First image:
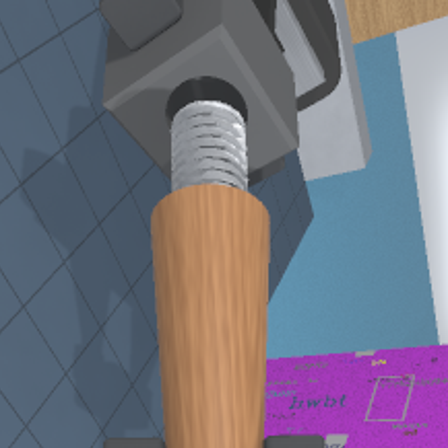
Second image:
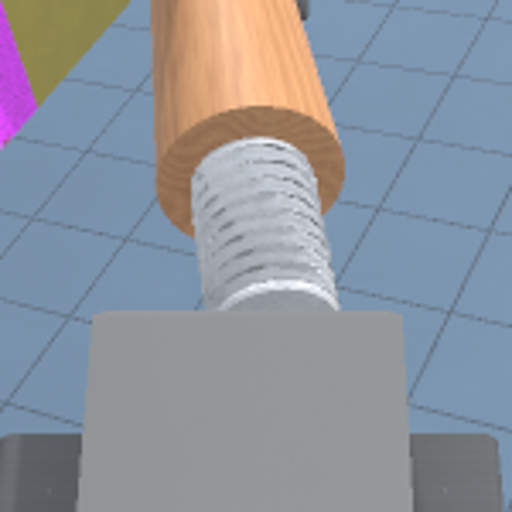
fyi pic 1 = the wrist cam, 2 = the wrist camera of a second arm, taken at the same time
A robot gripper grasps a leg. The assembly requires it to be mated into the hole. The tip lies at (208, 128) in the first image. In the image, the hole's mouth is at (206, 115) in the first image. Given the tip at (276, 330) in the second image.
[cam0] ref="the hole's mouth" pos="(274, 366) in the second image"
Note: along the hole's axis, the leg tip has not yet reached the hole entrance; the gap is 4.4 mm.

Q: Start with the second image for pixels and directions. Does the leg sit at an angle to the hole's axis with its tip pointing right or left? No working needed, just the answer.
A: Right
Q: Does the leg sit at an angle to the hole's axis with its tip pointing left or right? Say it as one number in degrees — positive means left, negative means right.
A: -8
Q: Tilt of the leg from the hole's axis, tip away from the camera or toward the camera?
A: Toward
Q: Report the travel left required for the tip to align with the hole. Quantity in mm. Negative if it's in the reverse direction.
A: 0
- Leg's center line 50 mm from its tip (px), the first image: (212, 348)
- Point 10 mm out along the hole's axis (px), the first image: (206, 150)
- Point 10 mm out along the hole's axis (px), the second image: (273, 292)
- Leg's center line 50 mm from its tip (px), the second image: (226, 36)
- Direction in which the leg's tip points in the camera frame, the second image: [0.13, 0.88, -0.46]
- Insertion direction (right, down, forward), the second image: [0.00, 0.92, -0.39]
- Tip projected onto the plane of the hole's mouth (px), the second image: (276, 363)
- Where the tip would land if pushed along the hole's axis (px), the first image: (208, 113)
